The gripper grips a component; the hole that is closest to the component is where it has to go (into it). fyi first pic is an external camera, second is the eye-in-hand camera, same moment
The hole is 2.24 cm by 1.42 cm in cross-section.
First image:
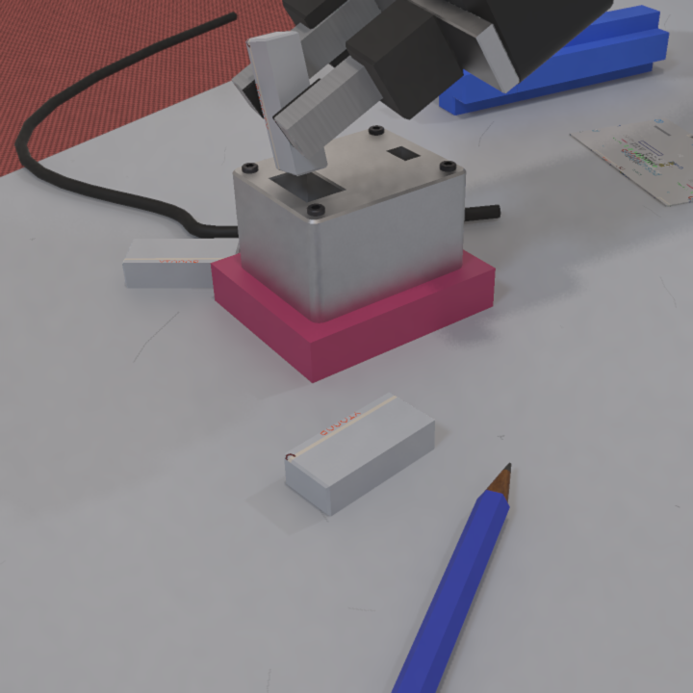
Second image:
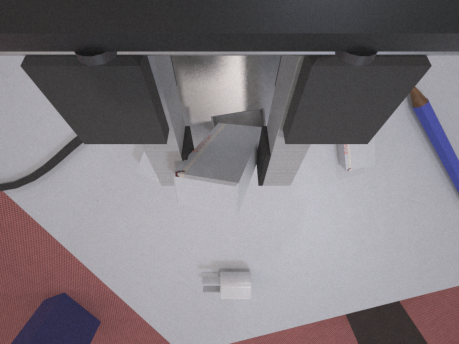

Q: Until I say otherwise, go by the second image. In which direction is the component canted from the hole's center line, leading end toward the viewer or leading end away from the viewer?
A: Toward
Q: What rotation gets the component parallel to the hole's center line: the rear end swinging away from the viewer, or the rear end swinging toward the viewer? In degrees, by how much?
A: Toward, 2°
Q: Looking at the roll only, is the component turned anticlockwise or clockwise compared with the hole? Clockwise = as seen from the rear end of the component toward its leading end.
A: Clockwise
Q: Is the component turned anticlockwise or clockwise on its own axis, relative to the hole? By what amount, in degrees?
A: Clockwise, 10°
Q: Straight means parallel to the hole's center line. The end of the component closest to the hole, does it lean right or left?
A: It leans right.
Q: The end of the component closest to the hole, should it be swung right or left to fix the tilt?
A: It should be swung left.
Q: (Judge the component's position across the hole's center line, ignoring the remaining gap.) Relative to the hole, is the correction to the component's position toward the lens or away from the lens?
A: Toward the lens
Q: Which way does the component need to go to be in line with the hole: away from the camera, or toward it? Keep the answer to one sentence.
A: It needs to go toward the camera.
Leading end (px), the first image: [302, 169]
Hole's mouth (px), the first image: [306, 183]
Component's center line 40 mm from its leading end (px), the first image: [273, 44]
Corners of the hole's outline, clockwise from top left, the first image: [270, 178], [306, 167], [344, 189], [307, 201]
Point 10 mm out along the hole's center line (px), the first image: [305, 155]
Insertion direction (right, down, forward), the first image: [0.03, 0.83, 0.56]
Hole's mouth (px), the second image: [239, 129]
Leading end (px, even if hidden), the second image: [240, 136]
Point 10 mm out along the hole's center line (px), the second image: [240, 136]
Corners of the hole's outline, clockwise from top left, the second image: [212, 117], [262, 109], [265, 140], [218, 147]
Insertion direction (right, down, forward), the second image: [0.02, -0.45, 0.89]
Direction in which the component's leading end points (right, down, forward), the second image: [0.29, -0.50, 0.82]
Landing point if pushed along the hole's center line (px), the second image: [240, 132]
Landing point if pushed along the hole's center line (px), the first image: [302, 185]
